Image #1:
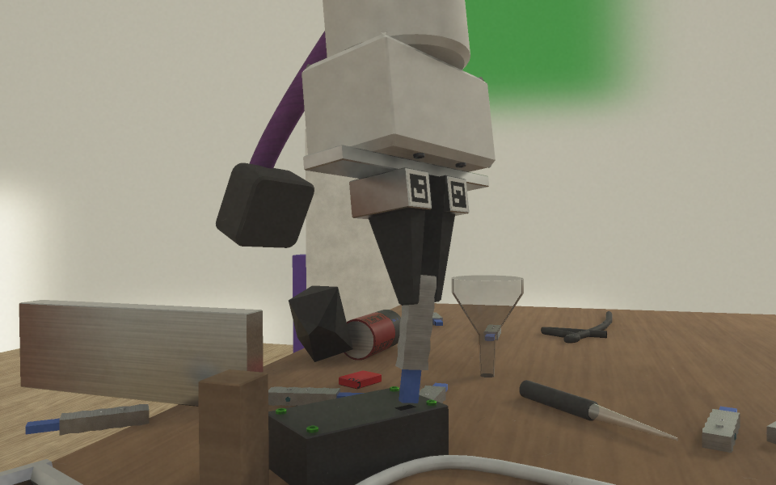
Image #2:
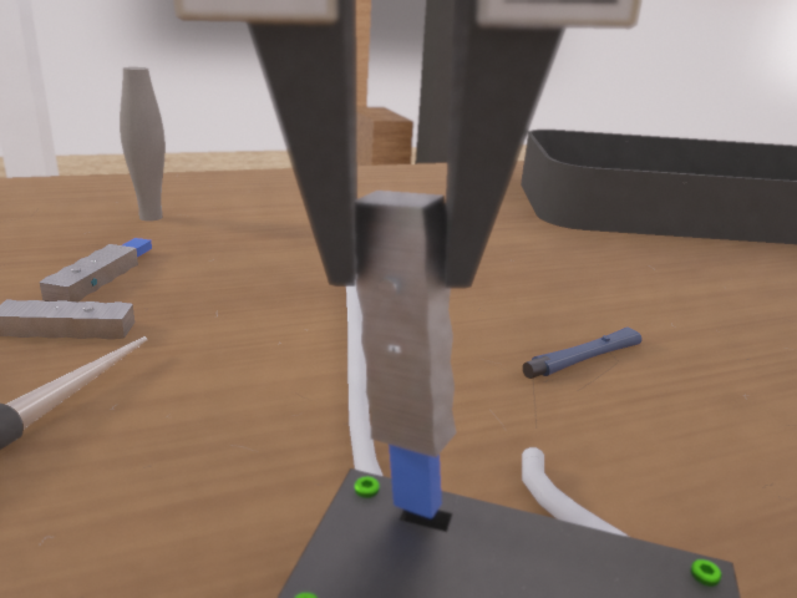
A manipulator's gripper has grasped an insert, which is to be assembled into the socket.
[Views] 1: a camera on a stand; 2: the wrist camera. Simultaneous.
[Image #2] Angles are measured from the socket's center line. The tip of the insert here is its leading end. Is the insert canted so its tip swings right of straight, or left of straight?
Right

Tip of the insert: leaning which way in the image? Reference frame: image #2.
Right

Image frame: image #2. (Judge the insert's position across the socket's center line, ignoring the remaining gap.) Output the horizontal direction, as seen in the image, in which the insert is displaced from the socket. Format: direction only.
left

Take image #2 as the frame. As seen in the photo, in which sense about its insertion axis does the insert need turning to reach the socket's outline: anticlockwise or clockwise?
anticlockwise

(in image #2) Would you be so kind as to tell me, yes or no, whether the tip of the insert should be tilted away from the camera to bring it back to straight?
Yes

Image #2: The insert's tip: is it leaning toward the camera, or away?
toward

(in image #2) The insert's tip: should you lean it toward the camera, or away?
away

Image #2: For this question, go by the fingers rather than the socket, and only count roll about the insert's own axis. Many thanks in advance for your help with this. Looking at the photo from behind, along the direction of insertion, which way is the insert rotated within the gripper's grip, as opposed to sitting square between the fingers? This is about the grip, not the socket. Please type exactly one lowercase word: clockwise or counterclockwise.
clockwise
